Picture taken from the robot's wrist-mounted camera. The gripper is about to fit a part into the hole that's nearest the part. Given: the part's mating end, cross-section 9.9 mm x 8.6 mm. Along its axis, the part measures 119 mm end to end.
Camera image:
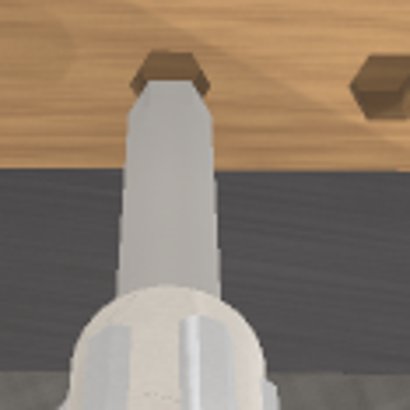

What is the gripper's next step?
It's lined up and straight, so guide it straight in.
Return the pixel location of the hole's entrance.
(170, 85)
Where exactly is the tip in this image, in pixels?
(169, 113)
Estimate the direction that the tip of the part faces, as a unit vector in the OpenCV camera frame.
[0.00, -0.34, 0.94]
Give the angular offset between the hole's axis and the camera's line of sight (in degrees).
18.5°
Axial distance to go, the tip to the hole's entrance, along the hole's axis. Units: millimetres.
10 mm
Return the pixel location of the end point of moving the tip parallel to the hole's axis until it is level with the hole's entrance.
(170, 86)
